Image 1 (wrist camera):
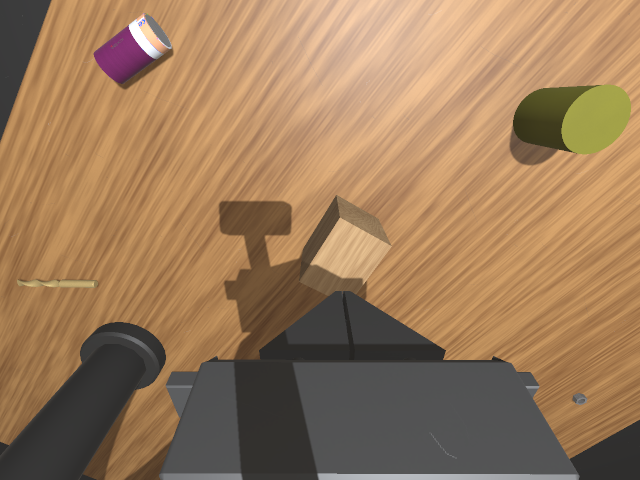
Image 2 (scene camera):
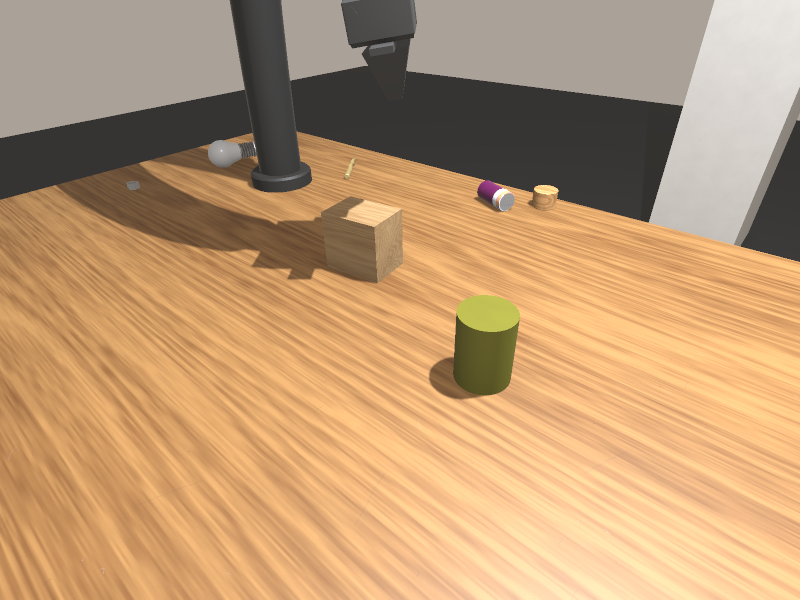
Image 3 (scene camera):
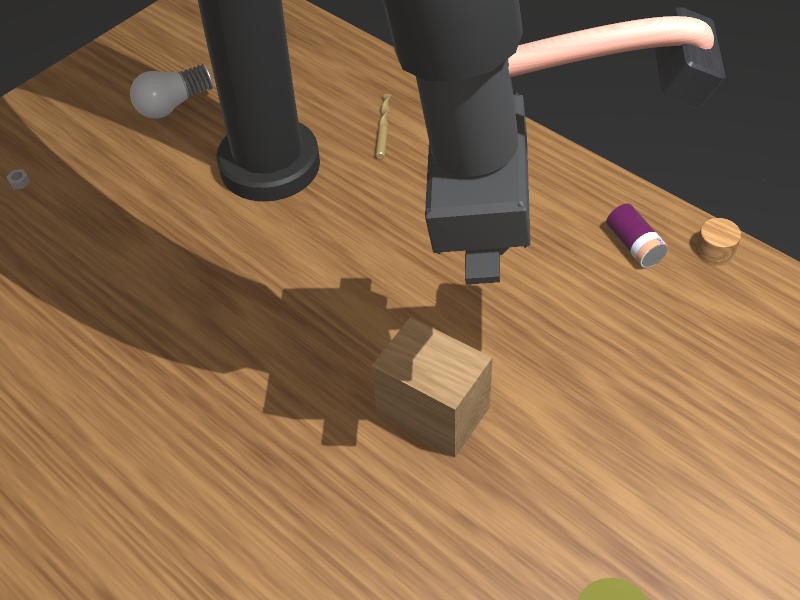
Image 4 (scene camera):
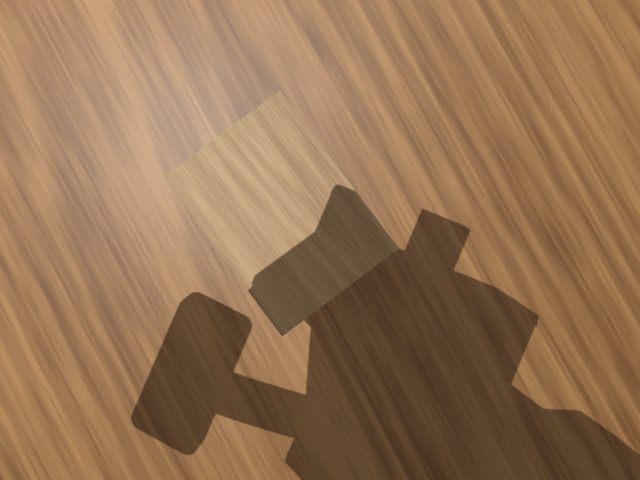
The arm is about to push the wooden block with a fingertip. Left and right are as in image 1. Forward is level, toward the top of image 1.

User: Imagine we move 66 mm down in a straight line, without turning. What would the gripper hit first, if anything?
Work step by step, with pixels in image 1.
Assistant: Path of the gripper's tip: (342, 300) to (336, 242)
Height above the table: 169 mm to 103 mm
Nothing is in the way.
Answer: Nothing
